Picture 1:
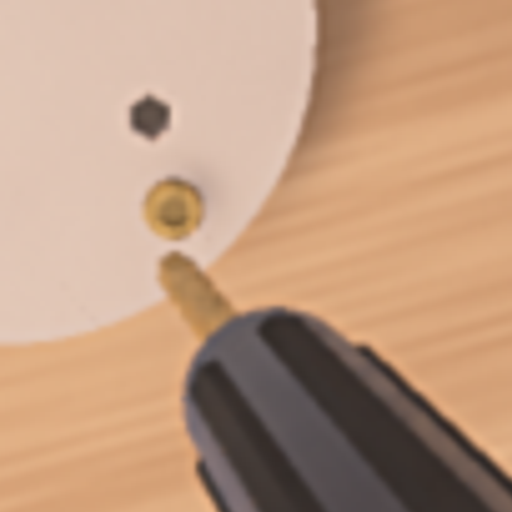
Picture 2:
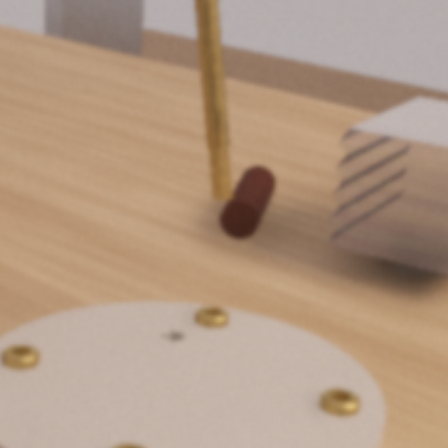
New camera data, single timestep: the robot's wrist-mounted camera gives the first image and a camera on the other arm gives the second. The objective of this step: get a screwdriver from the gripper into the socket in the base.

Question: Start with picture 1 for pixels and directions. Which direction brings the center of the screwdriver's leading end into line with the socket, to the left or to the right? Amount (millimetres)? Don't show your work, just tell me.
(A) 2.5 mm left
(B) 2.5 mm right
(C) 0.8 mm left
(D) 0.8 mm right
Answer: A
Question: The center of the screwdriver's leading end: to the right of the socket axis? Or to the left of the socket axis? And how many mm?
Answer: 2.5 mm right
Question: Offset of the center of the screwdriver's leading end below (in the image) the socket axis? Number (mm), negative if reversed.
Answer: 10.6
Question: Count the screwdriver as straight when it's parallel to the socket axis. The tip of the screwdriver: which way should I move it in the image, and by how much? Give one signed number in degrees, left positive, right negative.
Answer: -6°
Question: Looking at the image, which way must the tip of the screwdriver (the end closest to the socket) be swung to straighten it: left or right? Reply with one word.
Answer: right
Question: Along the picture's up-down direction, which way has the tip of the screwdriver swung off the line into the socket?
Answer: Downward
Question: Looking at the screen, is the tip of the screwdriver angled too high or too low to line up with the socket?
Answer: Too low
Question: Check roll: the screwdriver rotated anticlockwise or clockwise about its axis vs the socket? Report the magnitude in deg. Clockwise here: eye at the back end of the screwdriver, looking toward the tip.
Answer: Can't tell exactly from this view: probably between 29 degrees clockwise and 2 degrees anticlockwise. A closer look or another angle would help.
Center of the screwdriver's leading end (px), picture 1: (174, 270)
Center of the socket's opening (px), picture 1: (151, 117)
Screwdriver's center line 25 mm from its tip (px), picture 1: (207, 311)
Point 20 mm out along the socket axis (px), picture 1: (151, 157)
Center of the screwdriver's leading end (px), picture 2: (222, 198)
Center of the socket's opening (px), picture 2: (172, 335)
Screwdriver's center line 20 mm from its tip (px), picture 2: (213, 91)
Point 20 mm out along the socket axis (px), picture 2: (178, 236)
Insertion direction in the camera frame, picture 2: [-0.05, 0.90, 0.43]
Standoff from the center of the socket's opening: 25.5 mm
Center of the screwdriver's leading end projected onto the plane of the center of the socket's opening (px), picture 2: (212, 321)
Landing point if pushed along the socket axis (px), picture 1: (172, 208)
